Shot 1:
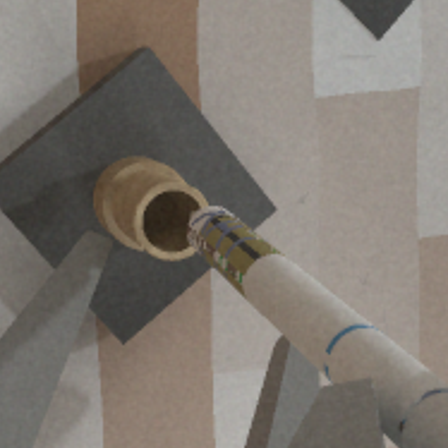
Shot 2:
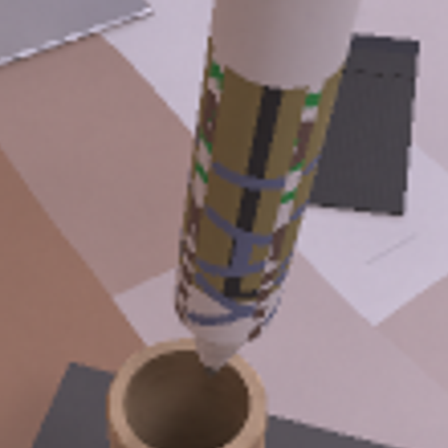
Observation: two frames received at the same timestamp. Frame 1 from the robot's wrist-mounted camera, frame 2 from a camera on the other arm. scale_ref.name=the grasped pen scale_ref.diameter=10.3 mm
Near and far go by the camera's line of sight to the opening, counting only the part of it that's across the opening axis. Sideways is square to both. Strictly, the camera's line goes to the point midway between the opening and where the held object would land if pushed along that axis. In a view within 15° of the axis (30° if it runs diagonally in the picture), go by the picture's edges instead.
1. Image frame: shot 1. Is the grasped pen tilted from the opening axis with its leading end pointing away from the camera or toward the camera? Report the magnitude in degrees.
Toward, 5.0°

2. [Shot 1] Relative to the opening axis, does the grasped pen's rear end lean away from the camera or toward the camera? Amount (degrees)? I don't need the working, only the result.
Away, 5.0°

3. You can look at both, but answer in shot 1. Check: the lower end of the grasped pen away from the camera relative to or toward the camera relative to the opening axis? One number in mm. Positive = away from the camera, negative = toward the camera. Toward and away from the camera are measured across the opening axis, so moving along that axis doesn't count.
3

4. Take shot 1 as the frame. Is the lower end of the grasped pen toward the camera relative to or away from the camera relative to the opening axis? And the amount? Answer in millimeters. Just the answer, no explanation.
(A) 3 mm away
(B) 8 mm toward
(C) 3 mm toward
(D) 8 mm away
A

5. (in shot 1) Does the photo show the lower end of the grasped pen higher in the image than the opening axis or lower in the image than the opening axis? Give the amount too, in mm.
Higher, 4 mm

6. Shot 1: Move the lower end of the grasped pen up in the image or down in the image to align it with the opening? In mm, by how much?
Down, 4 mm

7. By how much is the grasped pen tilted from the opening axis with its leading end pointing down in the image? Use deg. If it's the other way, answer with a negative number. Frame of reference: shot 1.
-4.7

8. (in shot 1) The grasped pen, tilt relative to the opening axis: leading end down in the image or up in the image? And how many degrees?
Up, 4.7°
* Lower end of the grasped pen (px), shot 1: (192, 213)
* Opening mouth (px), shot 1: (173, 221)
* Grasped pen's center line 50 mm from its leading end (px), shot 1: (271, 282)
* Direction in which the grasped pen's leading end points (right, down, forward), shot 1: [-0.37, -0.29, 0.88]
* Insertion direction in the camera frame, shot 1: [-0.34, -0.18, 0.92]
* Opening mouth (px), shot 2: (186, 402)
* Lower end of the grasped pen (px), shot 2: (210, 372)
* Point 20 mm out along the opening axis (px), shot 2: (185, 284)
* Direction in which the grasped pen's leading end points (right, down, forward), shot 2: [-0.10, 0.47, 0.88]
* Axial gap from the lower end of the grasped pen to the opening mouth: 0 mm
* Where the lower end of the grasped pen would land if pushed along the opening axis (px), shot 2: (210, 373)
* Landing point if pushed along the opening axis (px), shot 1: (192, 213)
